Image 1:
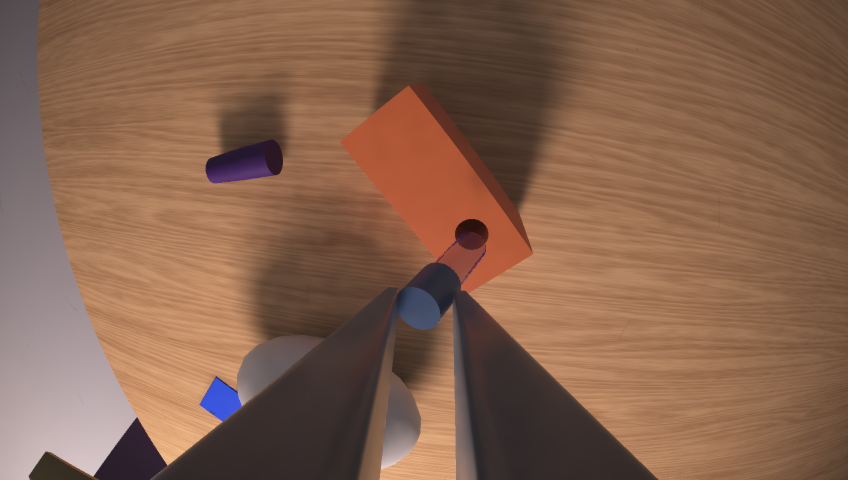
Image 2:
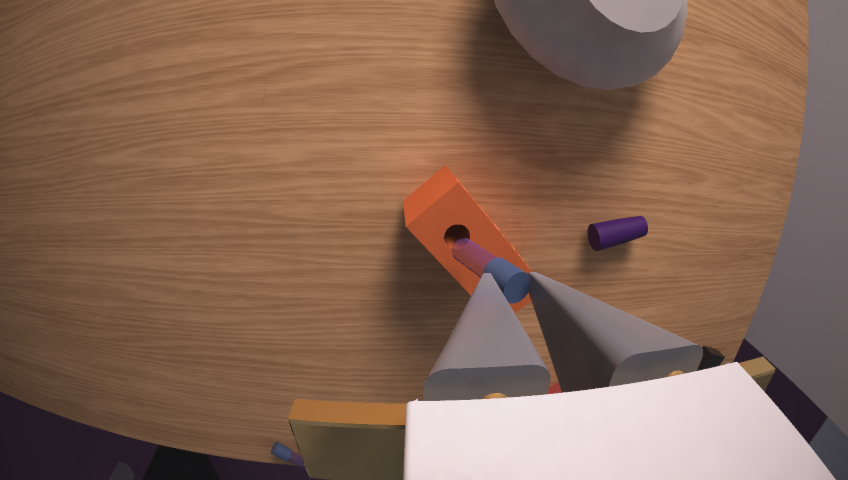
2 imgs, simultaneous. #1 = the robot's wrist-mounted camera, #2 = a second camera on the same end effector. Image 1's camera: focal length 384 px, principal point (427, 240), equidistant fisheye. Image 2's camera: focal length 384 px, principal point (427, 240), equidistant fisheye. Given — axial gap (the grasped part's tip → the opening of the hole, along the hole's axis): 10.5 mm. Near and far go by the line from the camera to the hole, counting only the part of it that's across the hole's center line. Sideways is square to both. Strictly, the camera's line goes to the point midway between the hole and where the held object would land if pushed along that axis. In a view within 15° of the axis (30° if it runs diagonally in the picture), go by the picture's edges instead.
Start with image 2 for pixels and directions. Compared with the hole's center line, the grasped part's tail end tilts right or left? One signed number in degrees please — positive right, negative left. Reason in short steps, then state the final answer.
Leading end at (461, 248)
30 mm back along its center line: (505, 279)
If it were straight, that would be at (476, 284)
The difference has a component of 28.5 px right
At about 3.06 px/mm, that's 28.5 / 3.06 = 9.3 mm
Its tail end leans asin(9.3 / 30) = 18° that way, so its leading end points left
=> 18
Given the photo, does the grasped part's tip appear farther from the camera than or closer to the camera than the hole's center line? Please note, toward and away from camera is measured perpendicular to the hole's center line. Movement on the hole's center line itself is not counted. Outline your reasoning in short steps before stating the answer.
Image 2: leading end at (461, 248), hole at (457, 236)
Image 1: leading end at (472, 245), hole at (471, 234)
Let g be the gap along the axis, d the offset away from image 2's camera, and s the offset to the right in image 2
s ≈ -0.5 mm
In image 2 it looks 5.0 mm out along the axis: 0.39 g + 0.92 d = 5.0
In image 1 it looks 3.2 mm out along the axis: 0.4 g - 0.87 d + 0.28 s = 3.2
Solving: g = 10.5 mm, d = 1.0 mm
=> Farther
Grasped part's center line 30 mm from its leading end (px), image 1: (430, 294)
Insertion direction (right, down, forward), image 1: [0.10, -0.41, 0.91]
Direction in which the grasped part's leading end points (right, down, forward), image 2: [-0.42, -0.32, 0.85]
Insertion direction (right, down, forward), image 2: [-0.09, -0.36, 0.93]
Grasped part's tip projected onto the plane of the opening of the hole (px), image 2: (456, 239)
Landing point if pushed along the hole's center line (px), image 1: (472, 231)
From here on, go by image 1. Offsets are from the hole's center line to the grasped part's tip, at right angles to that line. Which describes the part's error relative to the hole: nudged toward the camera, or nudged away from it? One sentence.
It's nudged toward the camera.
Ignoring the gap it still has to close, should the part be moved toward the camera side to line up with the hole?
No
